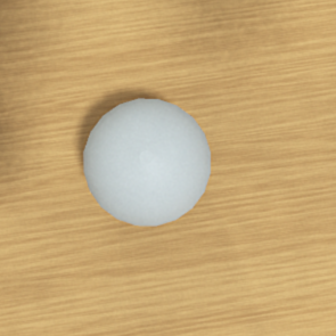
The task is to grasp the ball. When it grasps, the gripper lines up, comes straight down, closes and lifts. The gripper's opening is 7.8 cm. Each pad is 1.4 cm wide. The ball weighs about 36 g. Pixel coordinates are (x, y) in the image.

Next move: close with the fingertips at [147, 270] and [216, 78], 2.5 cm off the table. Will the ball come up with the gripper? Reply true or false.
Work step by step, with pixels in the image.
Way in: clear.
The fingers overlap it by 2.2 cm from their tips.
Width at the pads: 4.5 cm
Once gripped, the pads press on it about 20° from head-on.
Weight: about 36 g
Center of mass: [147, 162], 1.4 cm horizontally from the middle of where it's gripped
The pads can hold that.
Answer: true
